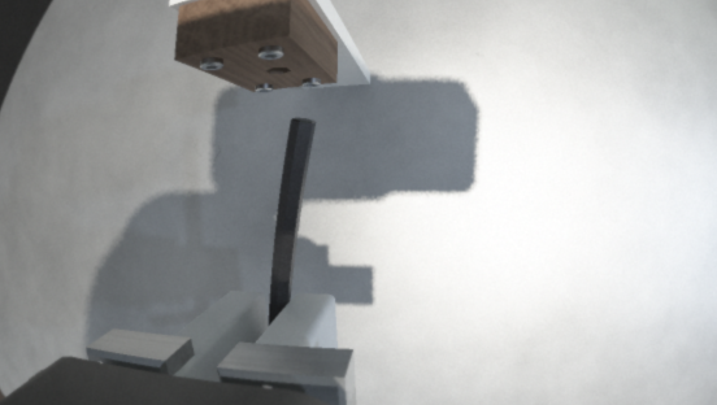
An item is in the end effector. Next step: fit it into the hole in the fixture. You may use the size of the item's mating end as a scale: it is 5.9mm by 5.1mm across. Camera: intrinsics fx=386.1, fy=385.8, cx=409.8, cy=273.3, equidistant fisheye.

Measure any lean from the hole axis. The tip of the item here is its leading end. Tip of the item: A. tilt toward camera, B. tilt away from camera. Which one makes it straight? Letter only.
B
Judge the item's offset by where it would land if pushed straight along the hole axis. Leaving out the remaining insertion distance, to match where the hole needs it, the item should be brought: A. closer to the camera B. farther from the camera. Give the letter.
B
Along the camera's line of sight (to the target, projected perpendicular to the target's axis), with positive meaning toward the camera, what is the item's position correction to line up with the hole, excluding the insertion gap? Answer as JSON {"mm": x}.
{"mm": -2.0}
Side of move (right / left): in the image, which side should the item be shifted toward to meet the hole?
Left
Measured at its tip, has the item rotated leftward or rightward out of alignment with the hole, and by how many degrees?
Rightward, 10°
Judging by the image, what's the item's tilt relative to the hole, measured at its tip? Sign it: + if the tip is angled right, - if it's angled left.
10°
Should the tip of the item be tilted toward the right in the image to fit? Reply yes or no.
no
